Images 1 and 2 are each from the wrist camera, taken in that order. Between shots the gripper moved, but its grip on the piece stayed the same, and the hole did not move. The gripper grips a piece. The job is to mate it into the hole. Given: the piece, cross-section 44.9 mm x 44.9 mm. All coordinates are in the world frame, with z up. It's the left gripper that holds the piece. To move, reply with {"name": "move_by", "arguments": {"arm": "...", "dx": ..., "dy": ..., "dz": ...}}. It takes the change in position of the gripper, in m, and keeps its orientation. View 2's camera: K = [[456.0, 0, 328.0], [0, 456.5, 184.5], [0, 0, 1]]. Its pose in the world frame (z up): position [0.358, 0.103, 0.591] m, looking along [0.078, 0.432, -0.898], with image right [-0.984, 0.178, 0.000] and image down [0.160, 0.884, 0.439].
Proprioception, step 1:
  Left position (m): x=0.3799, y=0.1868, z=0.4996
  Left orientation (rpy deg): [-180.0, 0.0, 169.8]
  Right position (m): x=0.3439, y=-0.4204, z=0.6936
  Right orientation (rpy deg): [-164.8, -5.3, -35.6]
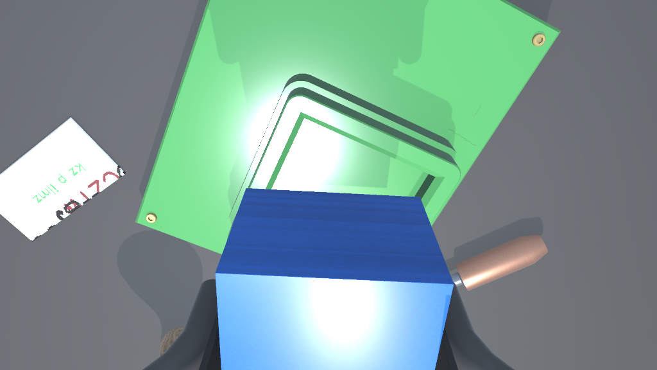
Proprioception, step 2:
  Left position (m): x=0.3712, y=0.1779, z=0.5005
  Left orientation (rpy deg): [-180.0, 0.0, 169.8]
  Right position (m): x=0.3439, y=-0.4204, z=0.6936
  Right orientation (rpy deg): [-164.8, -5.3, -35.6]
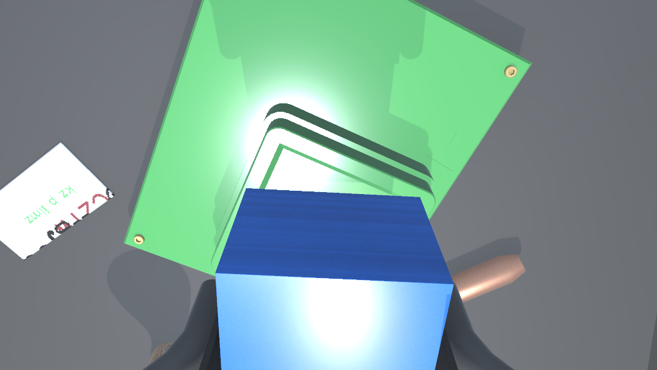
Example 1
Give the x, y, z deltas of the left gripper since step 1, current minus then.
x=-0.0087, y=-0.0089, z=0.0009

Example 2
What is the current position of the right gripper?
x=0.3439, y=-0.4204, z=0.6936
